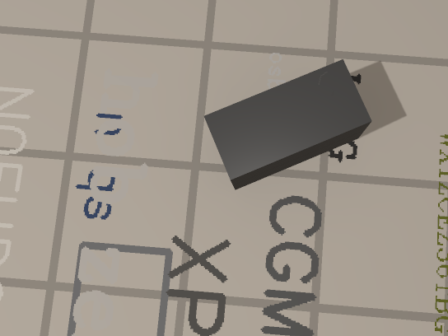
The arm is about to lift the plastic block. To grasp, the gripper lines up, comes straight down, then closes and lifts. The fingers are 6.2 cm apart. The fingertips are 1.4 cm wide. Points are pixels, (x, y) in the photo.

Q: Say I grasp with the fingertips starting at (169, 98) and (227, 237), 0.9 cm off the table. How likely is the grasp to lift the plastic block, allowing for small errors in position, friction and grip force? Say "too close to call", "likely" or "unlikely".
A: unlikely
